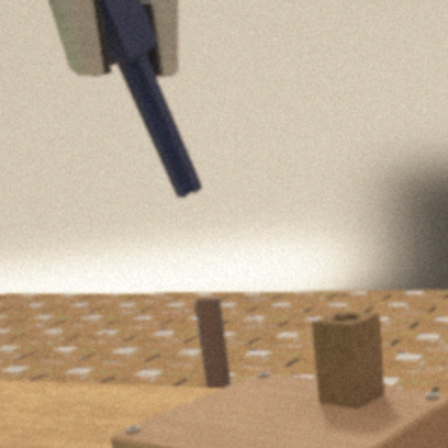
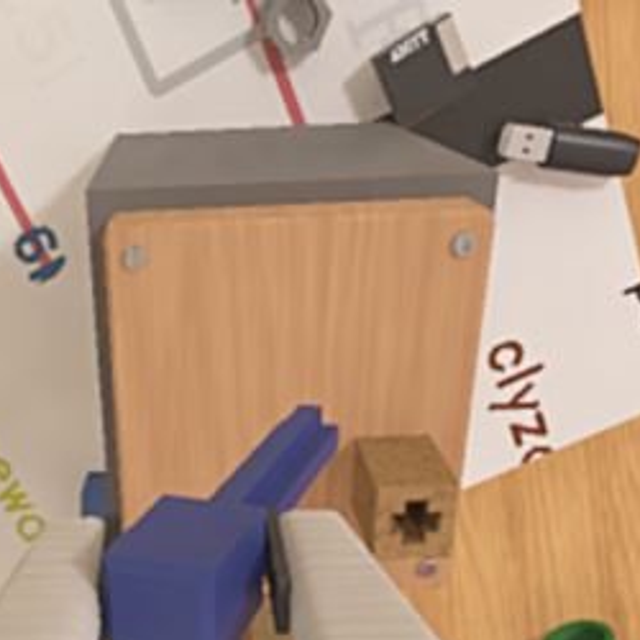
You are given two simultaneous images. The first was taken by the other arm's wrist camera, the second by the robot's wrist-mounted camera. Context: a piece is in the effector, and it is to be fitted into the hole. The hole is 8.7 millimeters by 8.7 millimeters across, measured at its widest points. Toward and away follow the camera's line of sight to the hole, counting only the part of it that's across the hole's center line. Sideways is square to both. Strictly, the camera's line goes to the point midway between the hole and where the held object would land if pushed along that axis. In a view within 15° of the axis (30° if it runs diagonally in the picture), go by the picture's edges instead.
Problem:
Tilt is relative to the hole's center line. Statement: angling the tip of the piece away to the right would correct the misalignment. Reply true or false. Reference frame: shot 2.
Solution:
false

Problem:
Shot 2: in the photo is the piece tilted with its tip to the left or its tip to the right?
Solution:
right

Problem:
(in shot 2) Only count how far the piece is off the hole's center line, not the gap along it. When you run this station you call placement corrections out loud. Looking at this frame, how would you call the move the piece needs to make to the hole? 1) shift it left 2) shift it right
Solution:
2

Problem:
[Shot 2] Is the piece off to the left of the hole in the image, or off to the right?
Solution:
It's off to the left.

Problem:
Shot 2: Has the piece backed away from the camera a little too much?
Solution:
No

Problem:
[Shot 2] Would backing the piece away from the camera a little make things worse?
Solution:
No
